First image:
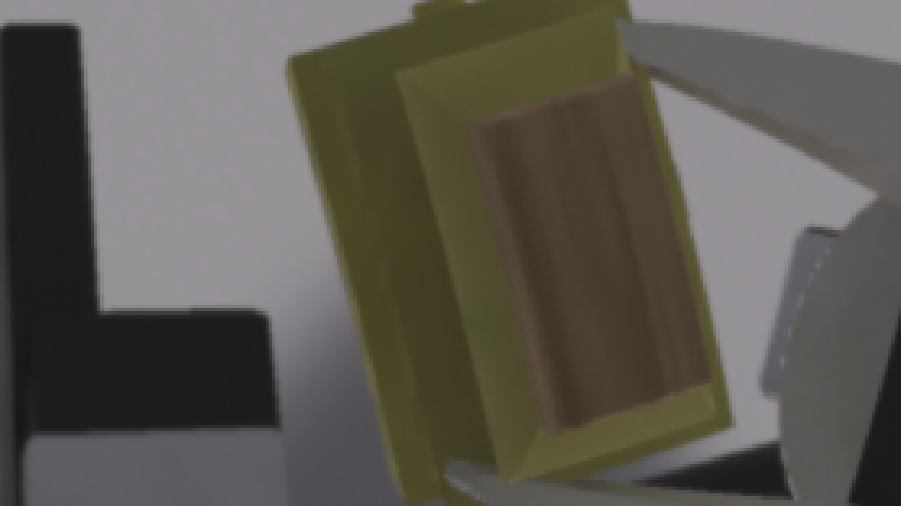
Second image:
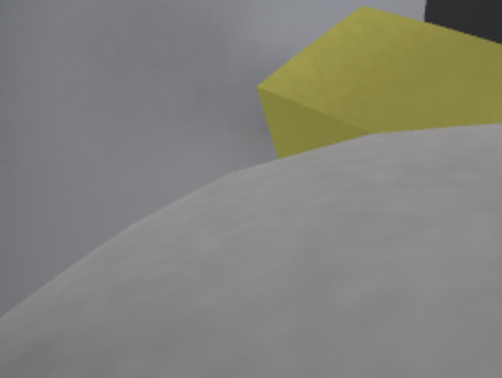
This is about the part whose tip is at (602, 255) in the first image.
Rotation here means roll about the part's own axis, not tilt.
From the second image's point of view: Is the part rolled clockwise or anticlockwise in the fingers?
clockwise
